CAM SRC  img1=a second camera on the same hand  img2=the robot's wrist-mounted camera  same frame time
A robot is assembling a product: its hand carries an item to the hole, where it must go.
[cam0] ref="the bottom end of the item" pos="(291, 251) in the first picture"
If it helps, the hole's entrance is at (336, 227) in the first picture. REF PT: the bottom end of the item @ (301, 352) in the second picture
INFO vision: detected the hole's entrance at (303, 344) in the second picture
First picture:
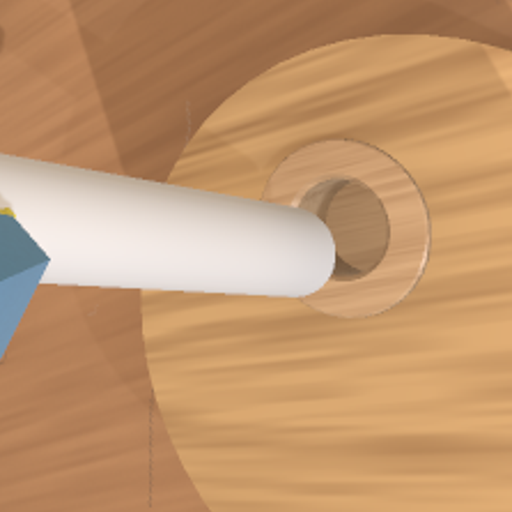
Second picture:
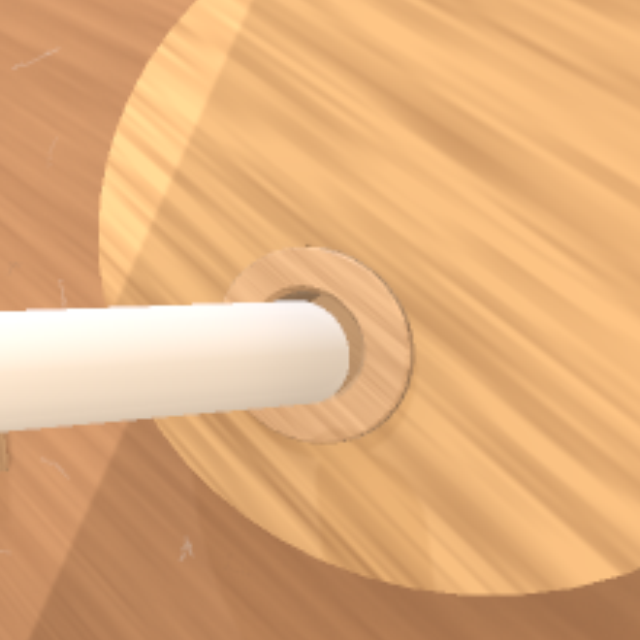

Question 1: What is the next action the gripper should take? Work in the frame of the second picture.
Swing the item's tail end 7° toward the viewer, pivoting on its tip. Move the item 1 mm toward the top of the picture and 6 mm away from the viewer. Then slide it straight in.
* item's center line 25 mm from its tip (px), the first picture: (223, 243)
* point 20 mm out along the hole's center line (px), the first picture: (280, 229)
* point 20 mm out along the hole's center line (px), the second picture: (231, 351)
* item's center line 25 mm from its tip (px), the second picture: (187, 359)
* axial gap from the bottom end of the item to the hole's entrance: 10 mm
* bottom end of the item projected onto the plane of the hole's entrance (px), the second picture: (337, 348)
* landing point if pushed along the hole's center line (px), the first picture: (320, 249)
